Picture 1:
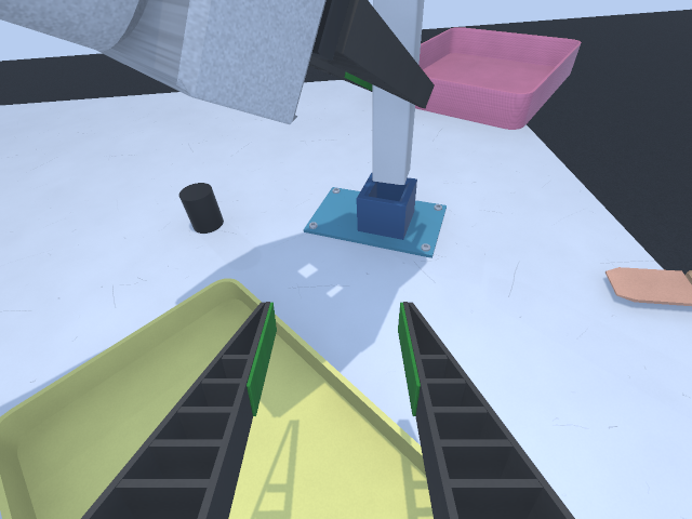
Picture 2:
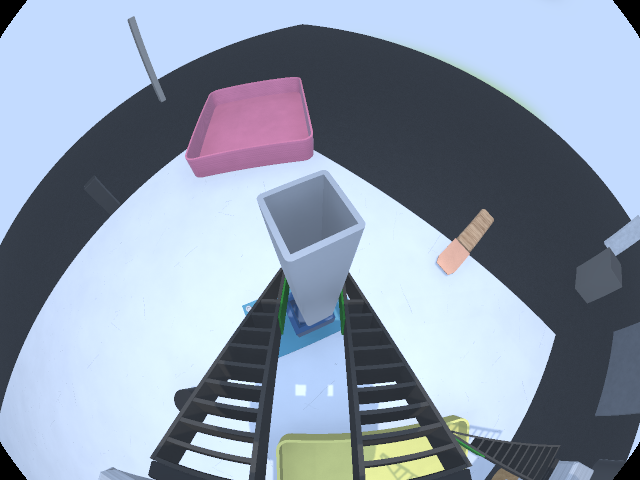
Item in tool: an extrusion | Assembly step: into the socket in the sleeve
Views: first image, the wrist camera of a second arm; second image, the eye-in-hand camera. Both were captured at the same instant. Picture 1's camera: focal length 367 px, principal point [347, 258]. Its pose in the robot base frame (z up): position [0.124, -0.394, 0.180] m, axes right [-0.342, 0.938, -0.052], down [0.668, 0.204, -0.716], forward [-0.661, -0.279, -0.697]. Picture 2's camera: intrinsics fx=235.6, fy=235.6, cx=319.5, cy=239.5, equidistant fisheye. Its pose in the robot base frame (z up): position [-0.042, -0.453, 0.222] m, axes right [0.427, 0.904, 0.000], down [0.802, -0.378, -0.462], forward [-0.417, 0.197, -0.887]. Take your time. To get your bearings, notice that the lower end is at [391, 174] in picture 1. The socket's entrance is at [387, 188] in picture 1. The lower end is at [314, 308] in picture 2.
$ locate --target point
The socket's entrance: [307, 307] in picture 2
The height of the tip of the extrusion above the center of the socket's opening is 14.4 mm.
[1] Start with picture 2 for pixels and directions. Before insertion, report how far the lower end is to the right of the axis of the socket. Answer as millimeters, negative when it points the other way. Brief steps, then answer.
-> Lower end at [314, 308], socket at [307, 307]
Gap along the axis ≈ 14.4 mm
Pushed straight in, it lands at [314, 311]
Its miss has a component of 7.7 px to the right
Scale that way ≈ 1.3 px/mm
Offset = 7.7 / 1.3 = 5.9 mm
Answer: 5.9

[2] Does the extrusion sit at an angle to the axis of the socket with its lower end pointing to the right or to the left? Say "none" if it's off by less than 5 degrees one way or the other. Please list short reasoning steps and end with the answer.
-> Lower end at [314, 308]
50 mm back along its center line: [313, 290]
If it were straight, that would be at [312, 289]
The difference has a component of 1.2 px to the right
At about 1.97 px/mm, that's 1.2 / 1.97 = 0.6 mm
Its rear end leans asin(0.6 / 50) = 1° that way, so its lower end points to the left
Answer: none

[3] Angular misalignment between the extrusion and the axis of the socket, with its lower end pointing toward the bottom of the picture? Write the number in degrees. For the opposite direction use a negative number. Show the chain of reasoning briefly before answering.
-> Lower end at [314, 308]
50 mm back along its center line: [313, 290]
If it were straight, that would be at [312, 289]
The difference has a component of 0.5 px toward the bottom of the picture
At about 1.89 px/mm, that's 0.5 / 1.89 = 0.3 mm
Its rear end leans asin(0.3 / 50) = 0° that way
Answer: 0

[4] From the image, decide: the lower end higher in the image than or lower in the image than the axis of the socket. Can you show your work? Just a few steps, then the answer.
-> Lower end at [314, 308], socket at [307, 307]
Gap along the axis ≈ 14.4 mm
Pushed straight in, it lands at [314, 311]
Its miss has a component of 4.5 px toward the bottom of the picture
Scale that way ≈ 1.26 px/mm
Offset = 4.5 / 1.26 = 3.6 mm
Answer: Lower

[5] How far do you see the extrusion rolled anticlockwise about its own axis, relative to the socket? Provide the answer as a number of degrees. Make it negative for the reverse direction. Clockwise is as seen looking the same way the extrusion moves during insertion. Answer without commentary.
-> 2

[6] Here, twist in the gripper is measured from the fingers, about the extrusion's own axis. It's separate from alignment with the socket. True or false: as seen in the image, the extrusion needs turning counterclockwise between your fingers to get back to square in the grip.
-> False

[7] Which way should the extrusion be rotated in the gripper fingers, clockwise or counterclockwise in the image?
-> Clockwise
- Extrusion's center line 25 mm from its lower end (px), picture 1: [393, 136]
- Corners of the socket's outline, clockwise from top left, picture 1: [376, 177], [407, 181], [399, 199], [367, 194]
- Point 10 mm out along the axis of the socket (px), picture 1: [388, 174]
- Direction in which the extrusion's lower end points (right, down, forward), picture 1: [0.05, 0.71, 0.71]
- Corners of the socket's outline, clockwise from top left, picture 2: [289, 300], [313, 289], [325, 313], [300, 325]
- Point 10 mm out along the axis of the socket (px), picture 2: [306, 304]
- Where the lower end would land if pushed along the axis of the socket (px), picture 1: [390, 193]
